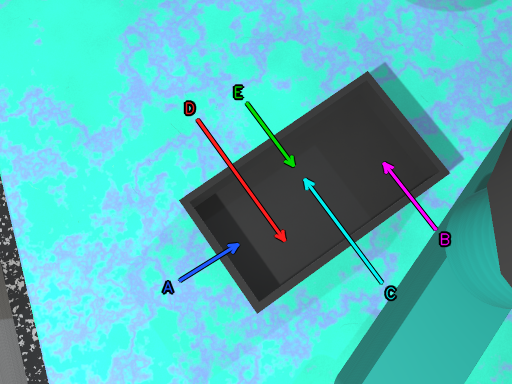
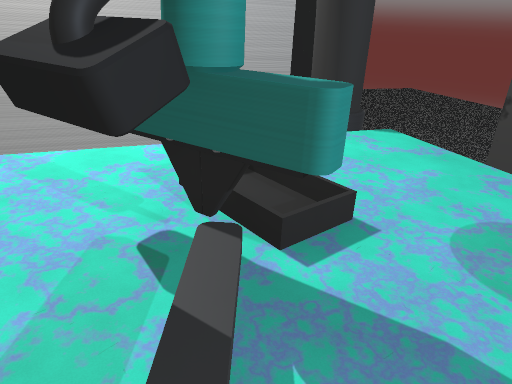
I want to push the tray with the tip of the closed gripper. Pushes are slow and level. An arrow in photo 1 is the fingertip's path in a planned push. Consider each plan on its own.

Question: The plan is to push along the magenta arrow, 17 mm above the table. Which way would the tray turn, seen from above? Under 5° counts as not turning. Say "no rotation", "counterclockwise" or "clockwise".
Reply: counterclockwise

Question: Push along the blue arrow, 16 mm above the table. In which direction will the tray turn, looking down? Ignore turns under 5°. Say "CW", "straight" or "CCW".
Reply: straight
